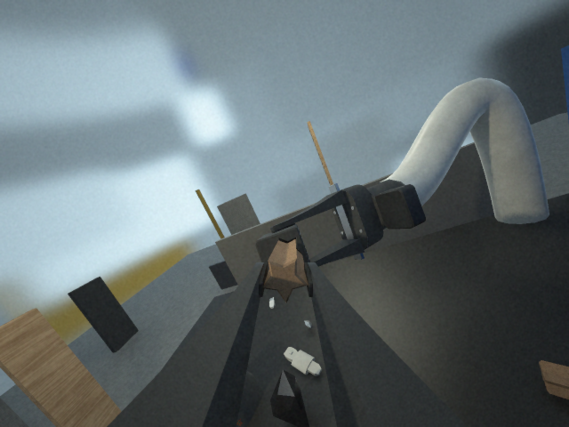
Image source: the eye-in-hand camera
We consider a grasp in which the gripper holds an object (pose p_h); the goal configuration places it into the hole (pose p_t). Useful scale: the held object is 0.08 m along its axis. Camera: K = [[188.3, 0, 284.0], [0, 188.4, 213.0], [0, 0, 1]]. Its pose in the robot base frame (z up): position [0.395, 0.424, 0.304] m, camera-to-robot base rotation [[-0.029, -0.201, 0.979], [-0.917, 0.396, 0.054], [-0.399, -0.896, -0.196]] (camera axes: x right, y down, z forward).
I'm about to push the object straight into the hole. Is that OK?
Not yet. Roll the object 3 degrees clockwise, as seen from its tail end. Then slide it straight in.
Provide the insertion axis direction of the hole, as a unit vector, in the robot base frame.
[0.98, 0.00, -0.21]
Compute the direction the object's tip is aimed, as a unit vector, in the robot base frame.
[0.98, 0.01, -0.21]
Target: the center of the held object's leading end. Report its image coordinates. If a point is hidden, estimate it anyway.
(288, 251)
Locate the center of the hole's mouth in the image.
(288, 249)
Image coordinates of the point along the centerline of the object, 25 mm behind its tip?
(287, 257)
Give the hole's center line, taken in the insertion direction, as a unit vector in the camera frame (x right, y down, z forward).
[0.05, -0.01, 1.00]
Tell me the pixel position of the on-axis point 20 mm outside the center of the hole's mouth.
(287, 253)
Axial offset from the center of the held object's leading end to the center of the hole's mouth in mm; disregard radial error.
Unclear from nearly end-on: roughly 0 to 13 mm. A side view would settle it.
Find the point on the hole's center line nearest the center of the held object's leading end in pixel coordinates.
(287, 251)
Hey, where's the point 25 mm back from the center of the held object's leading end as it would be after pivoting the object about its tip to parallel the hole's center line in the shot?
(287, 257)
